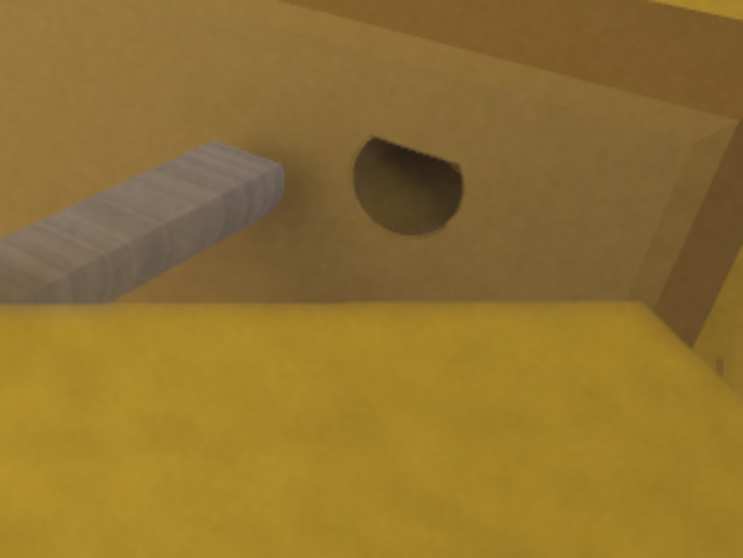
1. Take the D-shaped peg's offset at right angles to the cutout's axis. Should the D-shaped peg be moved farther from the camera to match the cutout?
No
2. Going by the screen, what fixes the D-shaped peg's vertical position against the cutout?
Bring it lower
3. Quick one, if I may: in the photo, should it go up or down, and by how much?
Down, 8 mm
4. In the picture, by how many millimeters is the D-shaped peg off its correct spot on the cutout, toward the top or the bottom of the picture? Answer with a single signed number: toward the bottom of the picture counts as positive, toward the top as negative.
-8 mm
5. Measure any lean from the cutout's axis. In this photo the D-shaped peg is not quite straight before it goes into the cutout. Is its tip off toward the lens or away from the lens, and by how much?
Away from the lens, 2°
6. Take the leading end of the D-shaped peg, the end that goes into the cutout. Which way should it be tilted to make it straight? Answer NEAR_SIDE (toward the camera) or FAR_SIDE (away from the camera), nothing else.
NEAR_SIDE
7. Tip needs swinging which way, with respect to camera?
Toward the camera.
